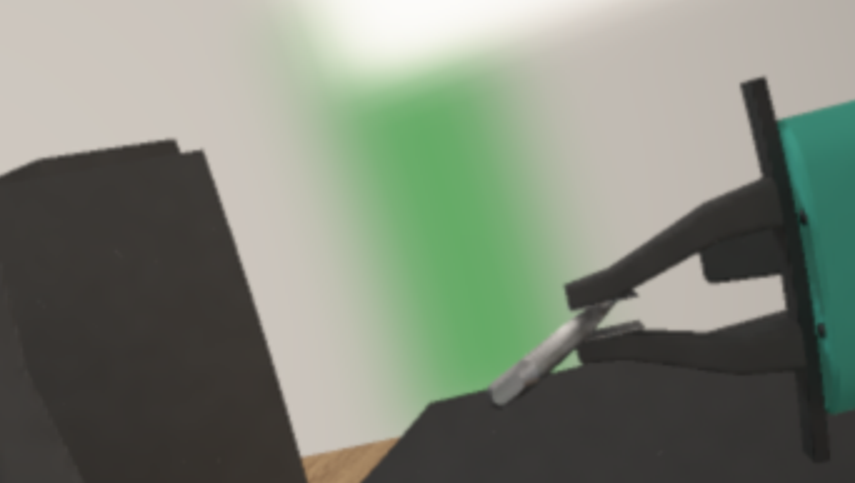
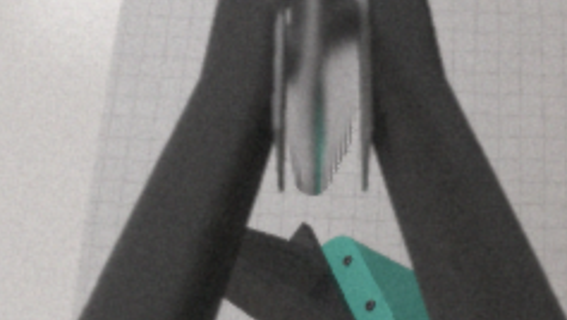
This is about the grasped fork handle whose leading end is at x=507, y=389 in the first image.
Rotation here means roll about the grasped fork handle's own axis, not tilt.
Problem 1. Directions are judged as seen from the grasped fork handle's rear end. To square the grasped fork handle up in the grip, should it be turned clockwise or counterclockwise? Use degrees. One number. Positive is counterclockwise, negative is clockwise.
28
